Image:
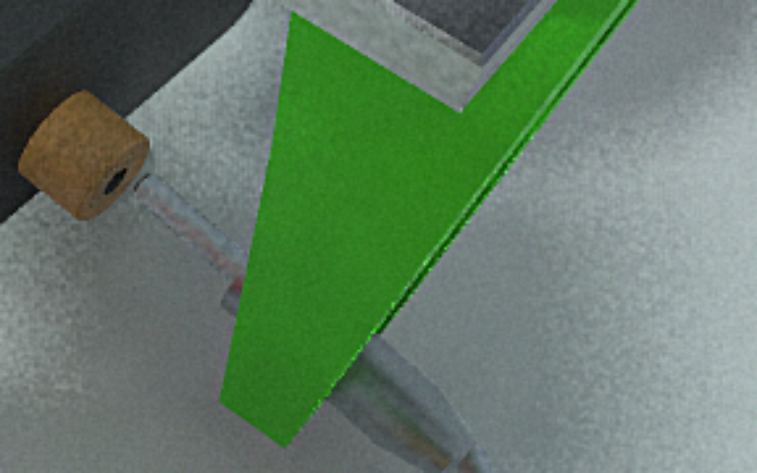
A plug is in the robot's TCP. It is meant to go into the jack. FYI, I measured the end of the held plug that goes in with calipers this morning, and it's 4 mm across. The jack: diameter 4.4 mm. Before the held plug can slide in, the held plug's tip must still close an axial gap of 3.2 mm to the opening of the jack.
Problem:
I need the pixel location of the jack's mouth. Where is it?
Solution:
(115, 181)

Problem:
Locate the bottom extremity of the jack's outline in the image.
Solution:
(104, 194)

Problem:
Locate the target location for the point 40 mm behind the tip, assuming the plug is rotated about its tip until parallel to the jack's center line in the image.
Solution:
(403, 390)

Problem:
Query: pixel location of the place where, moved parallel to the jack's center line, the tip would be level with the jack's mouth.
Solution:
(122, 167)

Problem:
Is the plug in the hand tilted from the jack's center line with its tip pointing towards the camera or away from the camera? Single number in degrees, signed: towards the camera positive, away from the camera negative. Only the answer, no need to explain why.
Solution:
-2

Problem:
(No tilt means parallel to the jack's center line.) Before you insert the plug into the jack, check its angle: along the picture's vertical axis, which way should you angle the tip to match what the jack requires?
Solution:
Down

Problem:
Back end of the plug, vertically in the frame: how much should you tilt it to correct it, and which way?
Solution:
3°, up

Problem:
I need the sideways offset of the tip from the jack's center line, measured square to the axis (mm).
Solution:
2.6 mm
